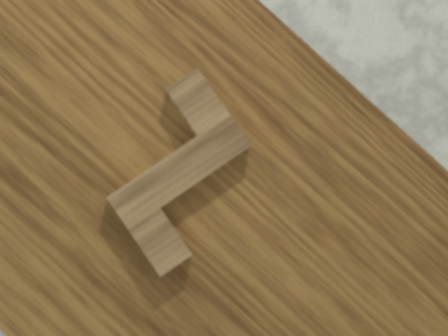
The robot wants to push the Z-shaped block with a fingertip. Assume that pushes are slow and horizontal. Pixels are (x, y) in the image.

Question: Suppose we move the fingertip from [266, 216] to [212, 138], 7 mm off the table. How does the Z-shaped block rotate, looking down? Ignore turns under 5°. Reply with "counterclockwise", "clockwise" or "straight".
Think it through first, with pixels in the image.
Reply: In the image, it goes mostly up.
The center of mass is at [178, 171].
The push's line passes right of the center of mass.
Pushing up, right of the center of mass, turns it counterclockwise.
Answer: counterclockwise
